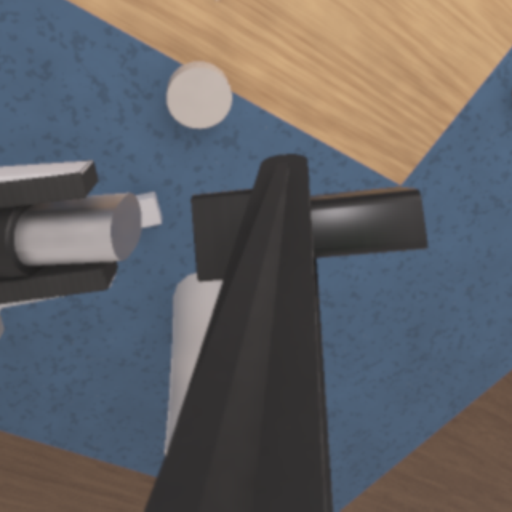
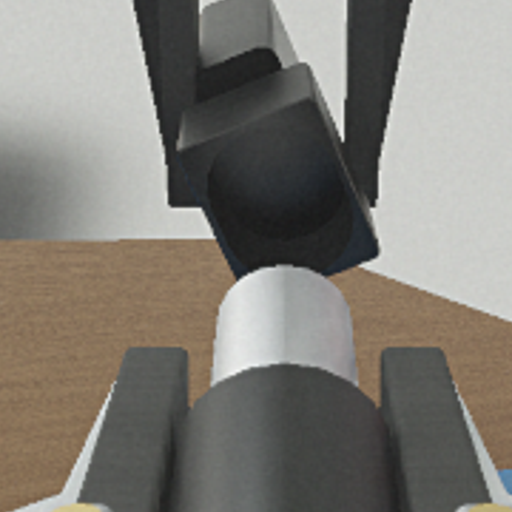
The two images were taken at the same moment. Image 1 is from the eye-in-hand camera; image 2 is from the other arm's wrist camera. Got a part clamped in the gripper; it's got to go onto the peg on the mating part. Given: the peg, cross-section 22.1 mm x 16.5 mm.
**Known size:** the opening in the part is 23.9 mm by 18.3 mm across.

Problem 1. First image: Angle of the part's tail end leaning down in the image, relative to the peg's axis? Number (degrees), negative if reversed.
-2
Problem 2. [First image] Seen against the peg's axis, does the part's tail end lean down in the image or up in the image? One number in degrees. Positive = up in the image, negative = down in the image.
2
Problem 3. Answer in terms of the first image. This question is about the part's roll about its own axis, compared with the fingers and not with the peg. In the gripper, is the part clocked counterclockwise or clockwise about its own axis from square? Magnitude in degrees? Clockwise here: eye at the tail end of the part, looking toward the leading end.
23° clockwise
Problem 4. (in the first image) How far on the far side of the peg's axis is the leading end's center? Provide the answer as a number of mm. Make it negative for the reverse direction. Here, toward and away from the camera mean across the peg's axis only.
-7.3
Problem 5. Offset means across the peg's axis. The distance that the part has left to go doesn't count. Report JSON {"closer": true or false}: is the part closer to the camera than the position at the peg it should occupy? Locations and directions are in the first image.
{"closer": true}
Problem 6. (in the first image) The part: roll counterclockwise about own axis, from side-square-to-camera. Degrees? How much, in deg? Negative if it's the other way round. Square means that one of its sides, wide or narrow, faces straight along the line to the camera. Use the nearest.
5
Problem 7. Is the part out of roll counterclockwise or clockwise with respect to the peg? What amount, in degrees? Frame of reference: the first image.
23° clockwise
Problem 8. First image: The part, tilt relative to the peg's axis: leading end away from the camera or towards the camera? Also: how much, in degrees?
1° away
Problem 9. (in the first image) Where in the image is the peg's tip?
(127, 225)
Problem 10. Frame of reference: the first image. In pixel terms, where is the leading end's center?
(208, 232)
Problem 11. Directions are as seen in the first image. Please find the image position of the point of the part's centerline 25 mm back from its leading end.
(300, 223)
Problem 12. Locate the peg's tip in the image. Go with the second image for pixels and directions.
(284, 346)
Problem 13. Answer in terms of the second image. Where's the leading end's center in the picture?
(280, 205)
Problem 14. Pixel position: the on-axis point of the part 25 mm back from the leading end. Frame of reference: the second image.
(274, 142)
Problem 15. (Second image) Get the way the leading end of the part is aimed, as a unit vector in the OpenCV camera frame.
[0.04, 0.39, -0.92]
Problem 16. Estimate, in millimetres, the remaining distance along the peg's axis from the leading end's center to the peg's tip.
25.7 mm
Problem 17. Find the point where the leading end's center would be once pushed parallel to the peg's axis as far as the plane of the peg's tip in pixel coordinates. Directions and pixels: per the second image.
(280, 288)
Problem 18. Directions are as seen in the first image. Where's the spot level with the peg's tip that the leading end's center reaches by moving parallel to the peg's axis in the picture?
(116, 238)
